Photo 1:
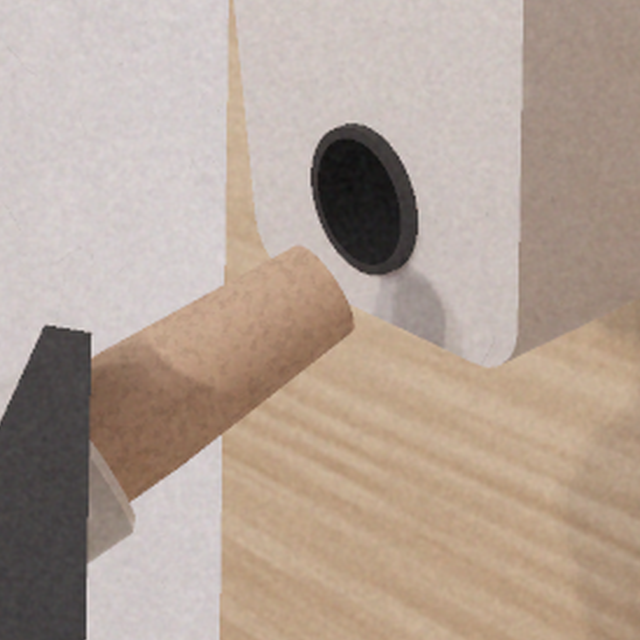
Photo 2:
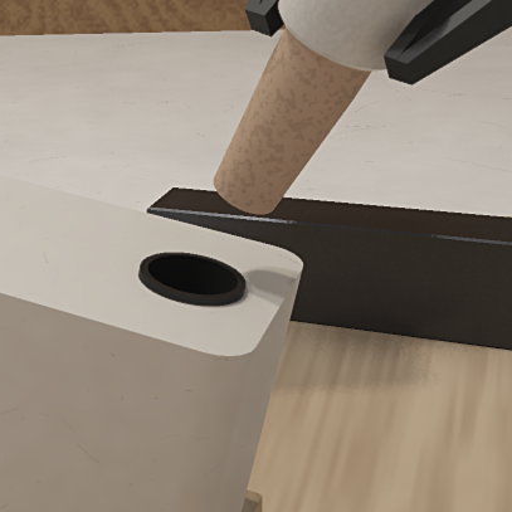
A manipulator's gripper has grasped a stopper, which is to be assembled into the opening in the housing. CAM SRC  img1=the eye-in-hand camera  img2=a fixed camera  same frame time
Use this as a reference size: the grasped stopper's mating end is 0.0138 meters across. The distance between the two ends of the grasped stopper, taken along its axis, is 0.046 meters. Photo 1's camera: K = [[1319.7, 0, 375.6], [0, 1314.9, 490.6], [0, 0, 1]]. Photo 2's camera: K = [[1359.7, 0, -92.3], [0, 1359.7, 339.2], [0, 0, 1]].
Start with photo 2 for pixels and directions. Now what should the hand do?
Tilt the stopper's rear end 16 degrees to the left and 10 degrees away from the viewer, pivoting on its tip. Move the stopper 5.2 mm to the left and 7.8 mm toward the viewer. Then guide it straight in.
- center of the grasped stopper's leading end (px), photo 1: (322,289)
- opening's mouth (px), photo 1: (358,202)
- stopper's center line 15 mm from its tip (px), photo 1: (205,367)
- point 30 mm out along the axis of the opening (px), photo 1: (128,285)
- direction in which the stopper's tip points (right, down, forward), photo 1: [0.78, -0.57, 0.26]
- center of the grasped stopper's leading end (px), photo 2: (244,192)
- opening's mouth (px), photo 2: (192,274)
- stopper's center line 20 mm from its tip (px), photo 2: (304,89)
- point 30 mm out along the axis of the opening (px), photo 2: (230,93)
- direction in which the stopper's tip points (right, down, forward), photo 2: [-0.29, 0.70, 0.65]
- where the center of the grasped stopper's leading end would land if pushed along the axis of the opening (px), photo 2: (228,262)
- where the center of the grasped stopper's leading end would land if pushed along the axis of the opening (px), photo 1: (410,255)
